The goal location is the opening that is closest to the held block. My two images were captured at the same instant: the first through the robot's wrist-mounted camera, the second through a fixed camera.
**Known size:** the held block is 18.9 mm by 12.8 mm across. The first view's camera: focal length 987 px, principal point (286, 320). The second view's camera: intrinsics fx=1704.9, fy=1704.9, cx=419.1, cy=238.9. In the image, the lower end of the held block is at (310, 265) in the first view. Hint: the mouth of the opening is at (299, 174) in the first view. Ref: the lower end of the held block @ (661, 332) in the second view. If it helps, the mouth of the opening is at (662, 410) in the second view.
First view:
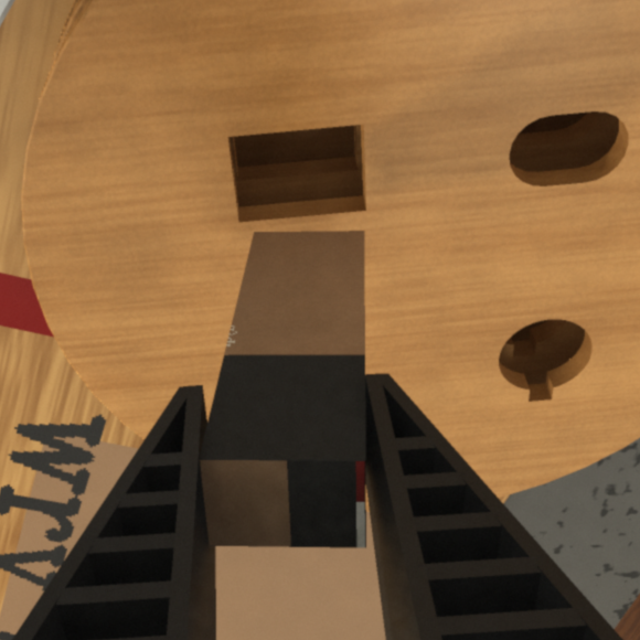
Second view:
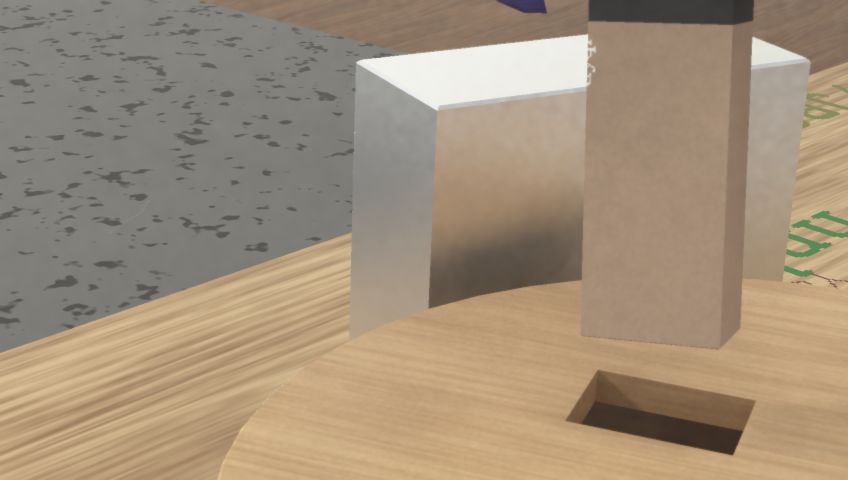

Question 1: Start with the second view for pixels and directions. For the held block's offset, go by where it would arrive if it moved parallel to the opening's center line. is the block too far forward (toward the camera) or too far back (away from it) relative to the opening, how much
too far forward, 8.6 mm
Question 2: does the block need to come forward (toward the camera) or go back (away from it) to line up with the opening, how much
back, 8.6 mm
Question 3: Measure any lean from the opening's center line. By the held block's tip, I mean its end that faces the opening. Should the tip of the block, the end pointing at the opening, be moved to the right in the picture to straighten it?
No
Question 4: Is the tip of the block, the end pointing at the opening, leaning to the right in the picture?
Yes
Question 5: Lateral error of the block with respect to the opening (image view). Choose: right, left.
Left
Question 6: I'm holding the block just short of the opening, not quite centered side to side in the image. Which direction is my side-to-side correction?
Rightward.
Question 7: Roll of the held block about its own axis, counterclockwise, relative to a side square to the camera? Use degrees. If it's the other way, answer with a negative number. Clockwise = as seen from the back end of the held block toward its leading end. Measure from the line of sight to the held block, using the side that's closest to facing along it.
-13.9
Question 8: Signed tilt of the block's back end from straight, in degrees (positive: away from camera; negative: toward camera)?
+11.5°
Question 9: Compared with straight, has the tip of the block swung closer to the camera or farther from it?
closer
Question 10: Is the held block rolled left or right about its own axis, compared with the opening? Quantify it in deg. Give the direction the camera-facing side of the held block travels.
2.0° left
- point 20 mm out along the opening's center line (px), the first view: (306, 236)
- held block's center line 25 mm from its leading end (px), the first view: (302, 335)
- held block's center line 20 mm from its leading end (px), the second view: (666, 186)
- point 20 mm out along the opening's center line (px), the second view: (675, 282)
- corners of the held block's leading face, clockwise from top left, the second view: (580, 336), (607, 317), (740, 329), (719, 349)
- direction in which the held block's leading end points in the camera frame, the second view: [-0.01, 0.98, 0.17]
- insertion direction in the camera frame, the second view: [-0.04, 0.93, 0.37]
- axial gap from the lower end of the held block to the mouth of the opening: 16.1 mm
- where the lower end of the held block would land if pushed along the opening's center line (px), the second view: (650, 437)
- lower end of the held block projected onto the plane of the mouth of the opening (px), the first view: (304, 215)
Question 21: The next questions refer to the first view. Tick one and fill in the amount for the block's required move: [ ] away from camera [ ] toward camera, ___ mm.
Toward camera, 8.7 mm
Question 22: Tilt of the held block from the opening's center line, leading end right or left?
right
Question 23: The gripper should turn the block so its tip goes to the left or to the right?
So the tip goes to the left.
